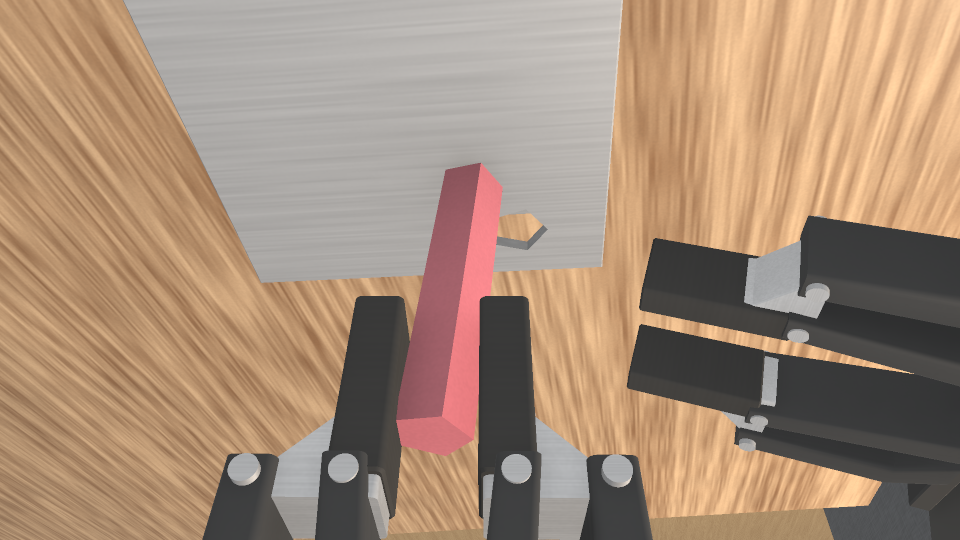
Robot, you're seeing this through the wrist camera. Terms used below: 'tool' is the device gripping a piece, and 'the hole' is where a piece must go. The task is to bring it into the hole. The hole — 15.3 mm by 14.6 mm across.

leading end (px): (471, 185)
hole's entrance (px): (517, 230)
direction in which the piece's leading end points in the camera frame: [0.10, -0.73, 0.67]
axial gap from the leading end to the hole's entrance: 0.24 cm
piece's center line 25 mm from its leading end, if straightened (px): (469, 260)
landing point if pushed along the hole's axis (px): (471, 178)
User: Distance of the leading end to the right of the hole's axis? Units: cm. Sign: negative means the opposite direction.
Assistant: -1.16
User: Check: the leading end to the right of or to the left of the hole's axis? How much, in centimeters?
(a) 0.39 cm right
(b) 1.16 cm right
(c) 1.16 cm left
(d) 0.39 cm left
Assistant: c
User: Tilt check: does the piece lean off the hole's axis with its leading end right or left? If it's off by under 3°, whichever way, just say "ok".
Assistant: right
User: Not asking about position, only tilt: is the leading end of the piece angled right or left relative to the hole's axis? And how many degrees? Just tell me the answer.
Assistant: right, 5°
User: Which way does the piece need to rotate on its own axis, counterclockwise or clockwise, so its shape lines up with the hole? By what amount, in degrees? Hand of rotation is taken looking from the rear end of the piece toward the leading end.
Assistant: counterclockwise, 4°
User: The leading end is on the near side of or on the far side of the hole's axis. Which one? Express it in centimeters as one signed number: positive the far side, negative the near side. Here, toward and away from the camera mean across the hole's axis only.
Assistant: -1.82
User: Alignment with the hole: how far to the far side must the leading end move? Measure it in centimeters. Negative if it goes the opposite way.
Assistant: +1.82
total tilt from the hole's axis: 5°
